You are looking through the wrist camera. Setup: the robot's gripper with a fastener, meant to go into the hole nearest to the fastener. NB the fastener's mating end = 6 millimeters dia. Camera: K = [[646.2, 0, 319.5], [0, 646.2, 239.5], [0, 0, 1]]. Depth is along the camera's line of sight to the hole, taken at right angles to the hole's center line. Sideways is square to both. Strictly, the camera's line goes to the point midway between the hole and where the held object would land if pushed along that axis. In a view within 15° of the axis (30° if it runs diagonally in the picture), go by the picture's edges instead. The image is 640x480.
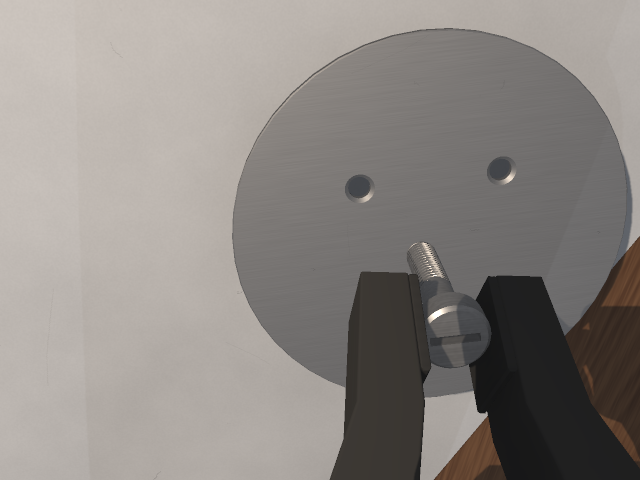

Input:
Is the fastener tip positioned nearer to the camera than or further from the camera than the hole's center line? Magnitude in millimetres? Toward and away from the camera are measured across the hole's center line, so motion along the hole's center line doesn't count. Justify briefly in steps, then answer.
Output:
Leading end at (420, 254), hole at (359, 188)
Gap along the axis ≈ 78.2 mm
Pushed straight in, it lands at (367, 147)
Its miss has a component of 35.0 px nearer to the camera
Scale that way ≈ 3.04 px/mm
Offset = 35.0 / 3.04 = 11.5 mm
Answer: 11.5 mm nearer
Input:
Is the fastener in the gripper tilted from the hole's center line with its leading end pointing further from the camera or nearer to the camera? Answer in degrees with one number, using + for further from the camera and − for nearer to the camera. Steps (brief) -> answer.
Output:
Leading end at (420, 254)
30 mm back along its center line: (454, 336)
If it were straight, that would be at (461, 336)
The difference has a component of 2.6 px nearer to the camera
At about 5.36 px/mm, that's 2.6 / 5.36 = 0.5 mm
Its tail end leans asin(0.5 / 30) = 1° that way, so its leading end points further from the camera
Answer: +1
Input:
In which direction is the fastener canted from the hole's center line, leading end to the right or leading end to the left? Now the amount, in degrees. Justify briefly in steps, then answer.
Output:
Leading end at (420, 254)
30 mm back along its center line: (454, 336)
If it were straight, that would be at (461, 336)
The difference has a component of 6.5 px to the left
At about 6.5 px/mm, that's 6.5 / 6.5 = 1.0 mm
Its tail end leans asin(1.0 / 30) = 2° that way, so its leading end points to the right
Answer: 2° right
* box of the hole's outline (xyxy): [348, 178, 371, 199]
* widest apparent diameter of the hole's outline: 23 px
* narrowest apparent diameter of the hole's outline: 21 px
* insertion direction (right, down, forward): [-0.07, -0.40, 0.91]
